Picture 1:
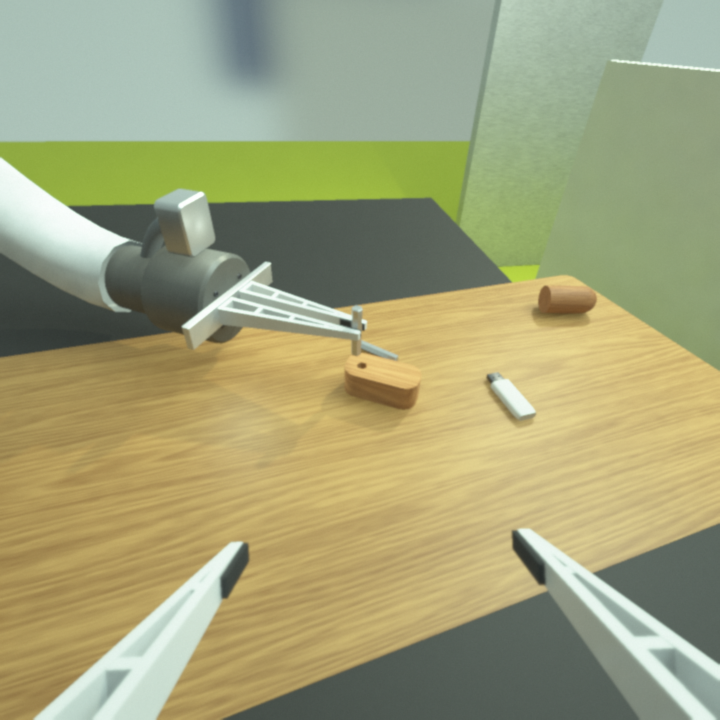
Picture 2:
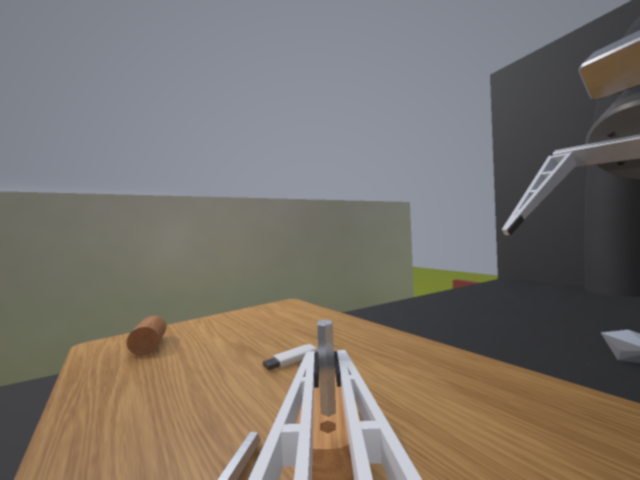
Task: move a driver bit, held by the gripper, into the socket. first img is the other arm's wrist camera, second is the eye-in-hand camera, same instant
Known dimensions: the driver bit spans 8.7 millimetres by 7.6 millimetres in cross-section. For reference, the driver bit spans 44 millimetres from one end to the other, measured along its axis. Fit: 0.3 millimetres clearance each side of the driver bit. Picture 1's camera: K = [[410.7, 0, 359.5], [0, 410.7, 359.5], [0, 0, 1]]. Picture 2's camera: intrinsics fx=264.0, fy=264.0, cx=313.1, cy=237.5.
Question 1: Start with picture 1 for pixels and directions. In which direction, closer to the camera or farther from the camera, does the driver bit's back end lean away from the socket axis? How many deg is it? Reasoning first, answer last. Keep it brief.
If it were straight, the driver bit would be seen about 52° from end-on
It's seen about 52° from end-on
Its back end leans 52 - 52 = 0°
So: 0 degrees
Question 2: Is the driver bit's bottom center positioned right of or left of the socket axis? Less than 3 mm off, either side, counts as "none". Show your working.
Bottom at (355, 353), socket at (361, 365)
Gap along the axis ≈ 11.4 mm
Pushed straight in, it lands at (355, 364)
Its miss has a component of 6.4 px left
Scale that way ≈ 1.19 px/mm
Offset = 6.4 / 1.19 = 5.4 mm
So: left
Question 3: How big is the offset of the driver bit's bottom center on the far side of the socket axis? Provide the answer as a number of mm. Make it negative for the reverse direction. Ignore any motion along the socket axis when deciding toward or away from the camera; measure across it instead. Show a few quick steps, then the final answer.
Picture 1: bottom at (355, 353), socket at (361, 365)
Picture 2: bottom at (328, 411), socket at (327, 426)
Let g be the gap along the axis, d the offset away from picture 1's camera, and s the offset to the right in picture 1
s ≈ -5.4 mm
In picture 1 it looks 9.6 mm out along the axis: 0.77 g + 0.63 d + 0.01 s = 9.6
In picture 2 it looks 0.5 mm across the axis (right is positive): -0.95 d - 0.31 s = 0.5
Solving: g = 11.5 mm, d = 1.2 mm
So: 1.2
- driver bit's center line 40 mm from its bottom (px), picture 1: (357, 312)
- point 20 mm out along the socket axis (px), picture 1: (362, 346)
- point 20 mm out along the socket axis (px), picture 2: (326, 387)
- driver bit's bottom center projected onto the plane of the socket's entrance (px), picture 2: (329, 434)
